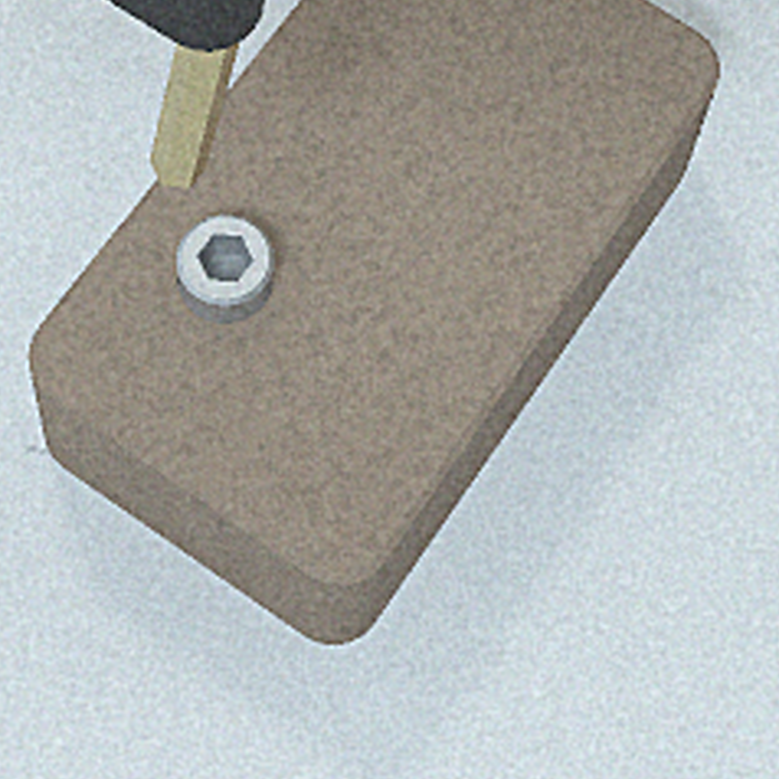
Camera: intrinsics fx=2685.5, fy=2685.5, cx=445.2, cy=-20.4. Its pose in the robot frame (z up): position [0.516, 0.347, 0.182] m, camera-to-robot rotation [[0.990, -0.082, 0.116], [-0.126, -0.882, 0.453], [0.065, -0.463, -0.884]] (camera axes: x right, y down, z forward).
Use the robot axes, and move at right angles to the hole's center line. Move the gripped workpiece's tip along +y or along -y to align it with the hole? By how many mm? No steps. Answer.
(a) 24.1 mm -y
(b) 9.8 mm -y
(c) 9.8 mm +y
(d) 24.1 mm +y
c
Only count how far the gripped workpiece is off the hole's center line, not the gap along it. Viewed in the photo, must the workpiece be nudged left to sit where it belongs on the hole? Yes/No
No
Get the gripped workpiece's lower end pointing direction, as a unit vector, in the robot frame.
[-0.14, -0.06, -0.99]
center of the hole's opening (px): (225, 257)
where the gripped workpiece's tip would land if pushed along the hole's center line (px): (189, 381)
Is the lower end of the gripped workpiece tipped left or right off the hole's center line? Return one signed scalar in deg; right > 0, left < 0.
-8
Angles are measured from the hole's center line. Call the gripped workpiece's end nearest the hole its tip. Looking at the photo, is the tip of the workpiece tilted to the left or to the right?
To the left.
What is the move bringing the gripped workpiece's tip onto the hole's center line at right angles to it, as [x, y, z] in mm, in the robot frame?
[3.6, 9.8, 0.0]
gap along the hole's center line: 41.1 mm
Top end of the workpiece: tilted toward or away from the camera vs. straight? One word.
away
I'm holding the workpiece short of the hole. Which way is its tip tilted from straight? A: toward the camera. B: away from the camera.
A
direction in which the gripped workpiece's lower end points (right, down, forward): [-0.20, 0.52, 0.83]
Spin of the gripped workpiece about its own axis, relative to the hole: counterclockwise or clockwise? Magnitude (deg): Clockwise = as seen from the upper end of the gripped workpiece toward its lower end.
counterclockwise, 1°
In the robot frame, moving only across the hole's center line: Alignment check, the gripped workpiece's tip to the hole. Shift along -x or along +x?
+x
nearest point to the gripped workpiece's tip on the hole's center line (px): (220, 23)
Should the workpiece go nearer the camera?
No
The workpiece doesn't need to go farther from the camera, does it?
Yes, it does.
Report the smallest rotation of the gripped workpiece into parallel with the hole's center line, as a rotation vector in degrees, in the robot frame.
[3, -8, 0]
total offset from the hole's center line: 10.5 mm
